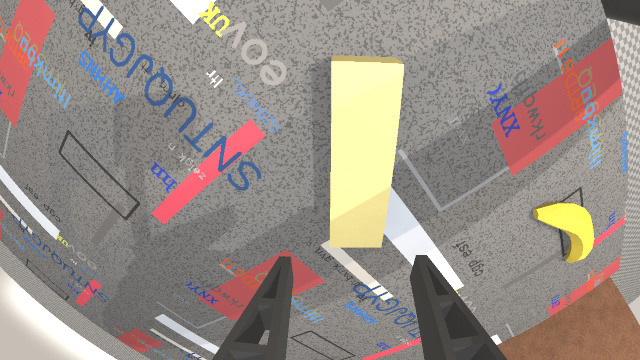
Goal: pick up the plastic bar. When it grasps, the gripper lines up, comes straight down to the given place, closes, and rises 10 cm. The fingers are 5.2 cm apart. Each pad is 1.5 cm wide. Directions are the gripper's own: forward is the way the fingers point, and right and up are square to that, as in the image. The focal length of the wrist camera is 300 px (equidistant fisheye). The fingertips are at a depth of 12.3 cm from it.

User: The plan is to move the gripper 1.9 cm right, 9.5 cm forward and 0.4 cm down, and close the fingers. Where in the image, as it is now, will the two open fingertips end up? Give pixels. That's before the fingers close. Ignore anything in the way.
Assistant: (334, 166) and (408, 166)

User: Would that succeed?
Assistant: No

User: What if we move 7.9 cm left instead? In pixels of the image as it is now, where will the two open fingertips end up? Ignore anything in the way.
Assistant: (137, 255) and (233, 265)

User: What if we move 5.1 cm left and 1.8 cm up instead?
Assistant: (171, 231) and (290, 236)
